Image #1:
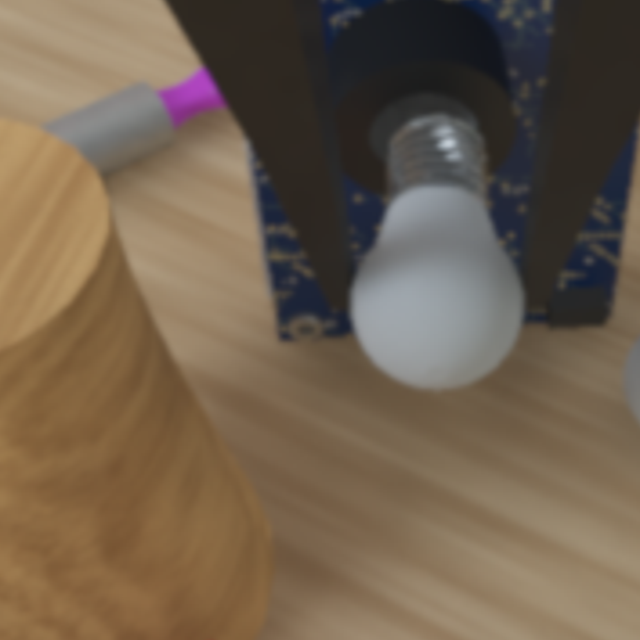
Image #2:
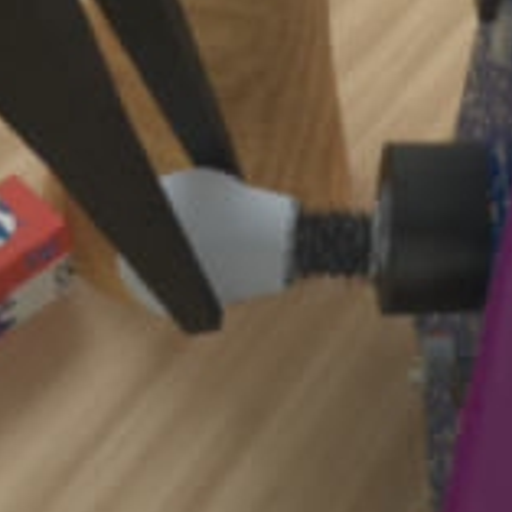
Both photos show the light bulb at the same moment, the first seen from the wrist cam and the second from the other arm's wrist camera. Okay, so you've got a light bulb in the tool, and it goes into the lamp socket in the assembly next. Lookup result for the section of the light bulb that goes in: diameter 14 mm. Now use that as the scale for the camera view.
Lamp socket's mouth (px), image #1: [423, 134]
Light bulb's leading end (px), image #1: [437, 147]
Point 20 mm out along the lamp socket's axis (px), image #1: [435, 234]
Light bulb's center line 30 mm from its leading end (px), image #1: [437, 312]
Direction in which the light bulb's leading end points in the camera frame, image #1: [0.00, -0.79, 0.61]
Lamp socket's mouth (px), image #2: [383, 227]
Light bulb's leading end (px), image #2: [378, 244]
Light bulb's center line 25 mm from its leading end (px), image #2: [217, 242]
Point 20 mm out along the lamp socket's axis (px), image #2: [255, 230]
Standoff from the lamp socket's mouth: 0.8 mm
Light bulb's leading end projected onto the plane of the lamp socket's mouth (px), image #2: [383, 244]
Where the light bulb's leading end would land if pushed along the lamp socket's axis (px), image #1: [436, 143]
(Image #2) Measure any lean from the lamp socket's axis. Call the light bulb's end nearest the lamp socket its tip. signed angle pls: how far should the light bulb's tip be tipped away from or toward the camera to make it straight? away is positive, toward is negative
+5.7°
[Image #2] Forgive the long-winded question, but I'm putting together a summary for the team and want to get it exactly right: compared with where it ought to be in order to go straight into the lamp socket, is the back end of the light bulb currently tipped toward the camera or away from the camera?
Away
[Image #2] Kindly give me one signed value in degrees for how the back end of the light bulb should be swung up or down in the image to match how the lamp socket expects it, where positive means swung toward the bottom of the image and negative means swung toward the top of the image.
+2.2°
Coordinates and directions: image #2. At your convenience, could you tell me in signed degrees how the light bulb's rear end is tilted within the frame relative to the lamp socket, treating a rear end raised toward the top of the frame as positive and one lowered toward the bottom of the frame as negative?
+2.2°
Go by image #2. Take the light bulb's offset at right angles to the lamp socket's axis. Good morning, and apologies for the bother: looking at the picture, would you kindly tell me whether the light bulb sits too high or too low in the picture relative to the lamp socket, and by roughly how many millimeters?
Too low, by 2.6 mm
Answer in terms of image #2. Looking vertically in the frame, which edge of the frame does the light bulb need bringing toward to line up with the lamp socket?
The top edge
